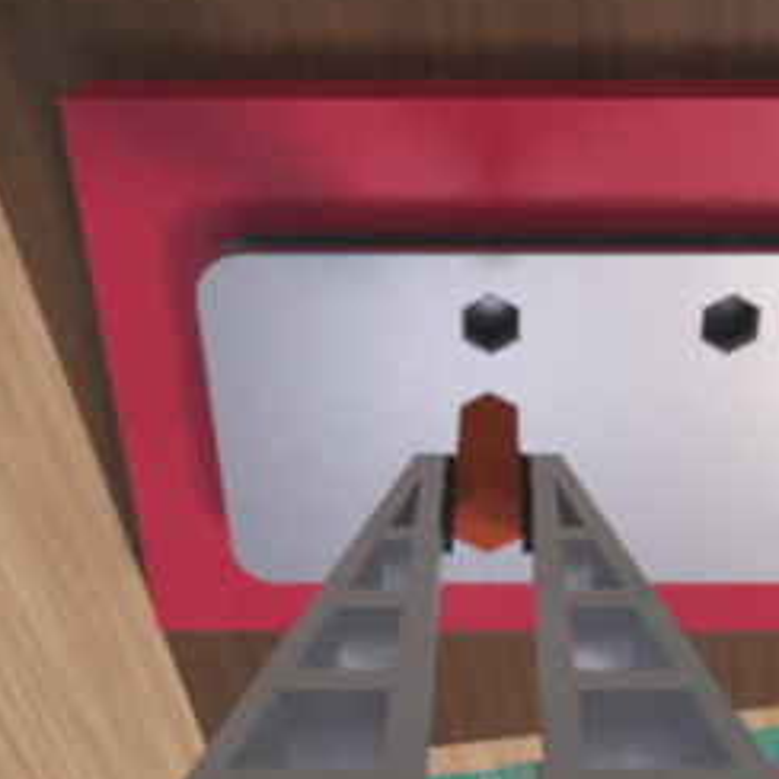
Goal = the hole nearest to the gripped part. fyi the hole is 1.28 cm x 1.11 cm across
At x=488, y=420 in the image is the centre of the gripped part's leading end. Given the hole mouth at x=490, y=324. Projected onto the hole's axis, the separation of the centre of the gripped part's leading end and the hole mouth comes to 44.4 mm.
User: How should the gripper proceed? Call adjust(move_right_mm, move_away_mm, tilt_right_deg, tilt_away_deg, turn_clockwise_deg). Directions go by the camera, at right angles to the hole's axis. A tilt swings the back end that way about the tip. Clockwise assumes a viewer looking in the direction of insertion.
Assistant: adjust(0.1, 0.4, 0, 0, 0)
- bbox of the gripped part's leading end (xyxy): [459, 392, 517, 447]
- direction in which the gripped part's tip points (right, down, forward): [0.00, -0.48, 0.88]
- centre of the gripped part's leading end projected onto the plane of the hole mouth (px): x=490, y=322
